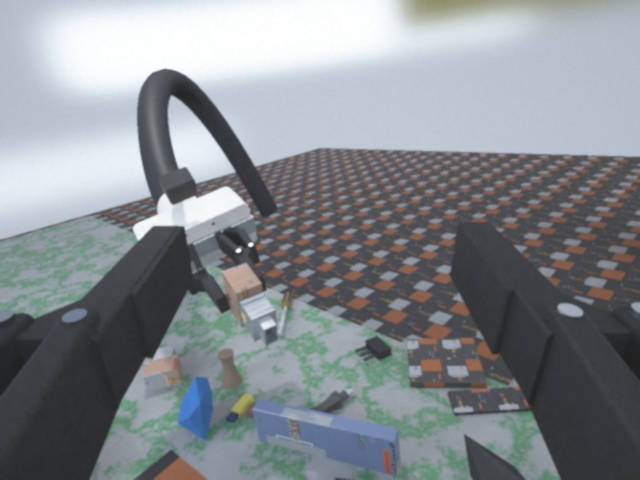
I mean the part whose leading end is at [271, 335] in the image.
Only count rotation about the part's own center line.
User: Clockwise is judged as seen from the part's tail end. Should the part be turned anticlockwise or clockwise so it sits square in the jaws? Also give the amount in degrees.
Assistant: clockwise, 7.6°
